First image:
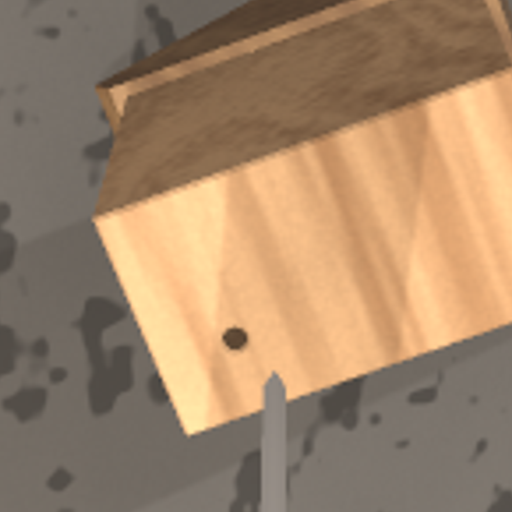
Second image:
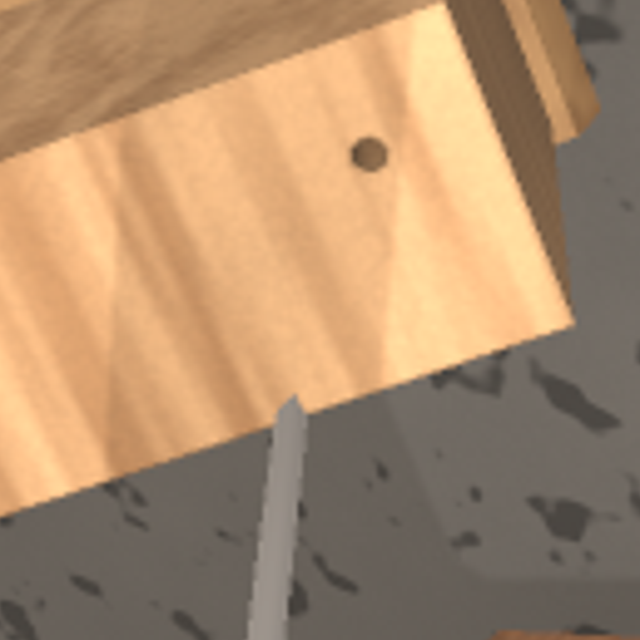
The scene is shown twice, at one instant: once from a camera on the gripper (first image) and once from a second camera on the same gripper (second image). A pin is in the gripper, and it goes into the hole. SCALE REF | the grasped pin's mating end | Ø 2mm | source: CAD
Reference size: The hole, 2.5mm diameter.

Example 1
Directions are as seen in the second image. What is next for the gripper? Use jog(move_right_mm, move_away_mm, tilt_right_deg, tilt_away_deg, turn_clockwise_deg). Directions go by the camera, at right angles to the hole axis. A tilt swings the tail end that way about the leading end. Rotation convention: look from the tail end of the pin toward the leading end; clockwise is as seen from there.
jog(3.5, -7.8, 0, 0, 0)
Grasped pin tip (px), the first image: (274, 372)
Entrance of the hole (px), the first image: (234, 340)
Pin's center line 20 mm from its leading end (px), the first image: (273, 494)
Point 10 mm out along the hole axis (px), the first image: (231, 387)
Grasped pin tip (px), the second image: (293, 395)
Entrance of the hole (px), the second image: (369, 157)
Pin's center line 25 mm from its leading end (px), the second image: (268, 618)
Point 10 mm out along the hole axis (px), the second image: (365, 216)
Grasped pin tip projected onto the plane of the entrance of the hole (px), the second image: (310, 253)
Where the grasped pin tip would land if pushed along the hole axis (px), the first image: (275, 273)
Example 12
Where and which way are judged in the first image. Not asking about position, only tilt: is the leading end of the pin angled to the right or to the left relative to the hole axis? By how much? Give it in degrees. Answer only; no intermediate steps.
0 degrees
